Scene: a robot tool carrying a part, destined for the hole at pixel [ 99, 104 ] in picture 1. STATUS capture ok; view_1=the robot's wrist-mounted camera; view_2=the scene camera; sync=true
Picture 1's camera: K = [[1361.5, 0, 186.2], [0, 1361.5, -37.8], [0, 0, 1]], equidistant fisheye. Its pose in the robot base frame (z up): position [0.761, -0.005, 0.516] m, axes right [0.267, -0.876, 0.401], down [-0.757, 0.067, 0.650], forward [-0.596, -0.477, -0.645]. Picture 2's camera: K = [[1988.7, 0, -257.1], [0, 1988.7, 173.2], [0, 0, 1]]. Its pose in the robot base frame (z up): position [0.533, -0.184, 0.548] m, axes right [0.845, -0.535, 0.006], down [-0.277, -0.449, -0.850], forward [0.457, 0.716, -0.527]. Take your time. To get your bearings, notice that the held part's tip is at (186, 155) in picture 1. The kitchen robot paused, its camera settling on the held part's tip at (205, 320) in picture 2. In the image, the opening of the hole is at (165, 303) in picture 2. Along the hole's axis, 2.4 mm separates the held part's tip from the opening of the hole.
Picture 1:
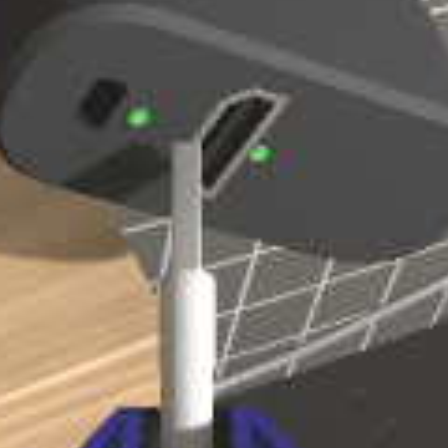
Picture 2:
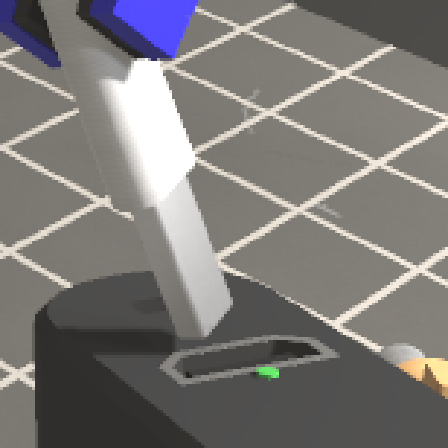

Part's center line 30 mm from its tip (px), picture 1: (186, 416)
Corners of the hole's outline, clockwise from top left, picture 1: (99, 75), (131, 85), (99, 132), (68, 122)
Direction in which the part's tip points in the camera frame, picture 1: [0.00, -0.80, 0.59]
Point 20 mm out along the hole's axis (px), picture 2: (164, 118)
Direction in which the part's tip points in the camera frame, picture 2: [0.39, 0.85, 0.35]
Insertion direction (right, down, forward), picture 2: [0.07, 0.95, 0.29]
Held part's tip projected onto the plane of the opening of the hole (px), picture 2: (205, 343)
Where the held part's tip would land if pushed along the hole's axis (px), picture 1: (182, 140)
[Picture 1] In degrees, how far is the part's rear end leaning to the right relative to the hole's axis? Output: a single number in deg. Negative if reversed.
-13
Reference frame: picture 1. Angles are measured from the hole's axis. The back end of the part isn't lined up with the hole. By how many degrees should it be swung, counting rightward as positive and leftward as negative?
+13°
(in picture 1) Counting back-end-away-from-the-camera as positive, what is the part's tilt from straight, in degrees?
15 degrees
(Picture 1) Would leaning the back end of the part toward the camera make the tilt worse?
No
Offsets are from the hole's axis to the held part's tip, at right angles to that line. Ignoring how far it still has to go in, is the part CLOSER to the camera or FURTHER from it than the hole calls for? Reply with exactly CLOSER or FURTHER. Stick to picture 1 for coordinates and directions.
FURTHER
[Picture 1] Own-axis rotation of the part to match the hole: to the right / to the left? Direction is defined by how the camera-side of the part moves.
Right
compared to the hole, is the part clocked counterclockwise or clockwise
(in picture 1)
counterclockwise
